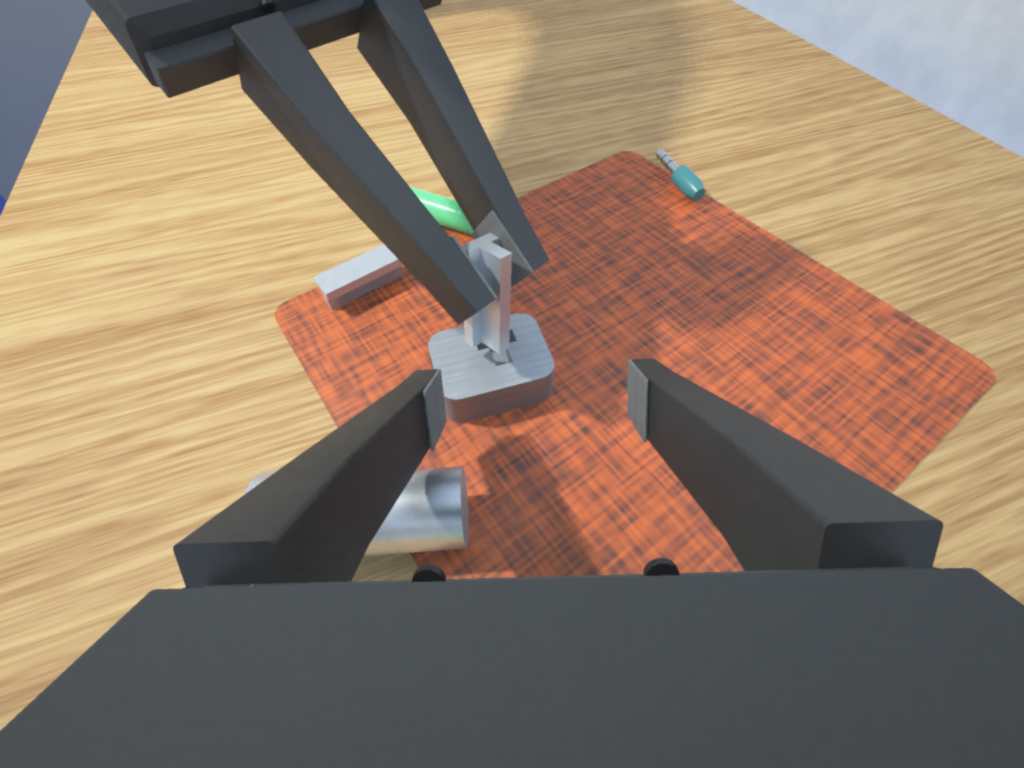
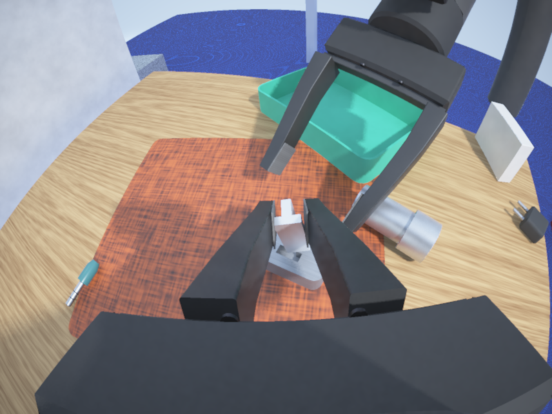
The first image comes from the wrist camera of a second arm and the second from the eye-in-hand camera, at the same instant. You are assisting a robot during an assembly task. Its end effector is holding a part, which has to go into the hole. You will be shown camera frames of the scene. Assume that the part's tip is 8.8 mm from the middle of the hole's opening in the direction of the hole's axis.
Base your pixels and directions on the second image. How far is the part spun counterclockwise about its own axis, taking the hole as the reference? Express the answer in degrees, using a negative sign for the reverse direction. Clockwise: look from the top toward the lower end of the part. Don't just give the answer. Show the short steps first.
Across its lower end, its midline runs from (286, 242) to (309, 240)
Matched to the hole, that would run from (288, 237) to (308, 245)
So it's rolled about 28° counterclockwise
=> 28
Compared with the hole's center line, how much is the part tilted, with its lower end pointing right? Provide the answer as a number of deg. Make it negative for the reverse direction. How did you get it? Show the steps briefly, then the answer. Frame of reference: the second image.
Lower end at (297, 241)
30 mm back along its center line: (291, 223)
If it were straight, that would be at (297, 219)
The difference has a component of 6.9 px left
At about 1.54 px/mm, that's 6.9 / 1.54 = 4.5 mm
Its top leans asin(4.5 / 30) = 9° that way, so its lower end points right
=> 9
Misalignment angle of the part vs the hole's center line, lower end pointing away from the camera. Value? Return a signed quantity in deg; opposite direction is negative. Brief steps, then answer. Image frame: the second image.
Lower end at (297, 241)
30 mm back along its center line: (291, 223)
If it were straight, that would be at (297, 219)
The difference has a component of 3.9 px toward the camera
At about 1.3 px/mm, that's 3.9 / 1.3 = 3.0 mm
Its top leans asin(3.0 / 30) = 6° that way, so its lower end points away from the camera
=> 6
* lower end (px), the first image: (491, 342)
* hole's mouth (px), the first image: (498, 348)
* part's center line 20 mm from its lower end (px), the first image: (491, 305)
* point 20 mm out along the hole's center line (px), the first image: (497, 319)
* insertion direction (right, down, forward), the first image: [0.01, 0.56, 0.83]
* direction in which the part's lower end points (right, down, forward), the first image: [-0.03, 0.70, 0.72]
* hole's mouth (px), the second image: (292, 247)
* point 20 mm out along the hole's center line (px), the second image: (291, 234)
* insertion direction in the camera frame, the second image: [0.07, 0.57, 0.82]
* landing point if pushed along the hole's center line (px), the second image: (297, 246)
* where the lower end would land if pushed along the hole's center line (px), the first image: (492, 354)
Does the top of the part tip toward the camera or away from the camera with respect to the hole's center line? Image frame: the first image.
away
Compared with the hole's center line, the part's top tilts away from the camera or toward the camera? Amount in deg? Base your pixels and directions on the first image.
10 deg away
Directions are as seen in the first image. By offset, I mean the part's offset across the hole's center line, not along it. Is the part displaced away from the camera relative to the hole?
No
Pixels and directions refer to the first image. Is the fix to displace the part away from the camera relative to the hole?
Yes
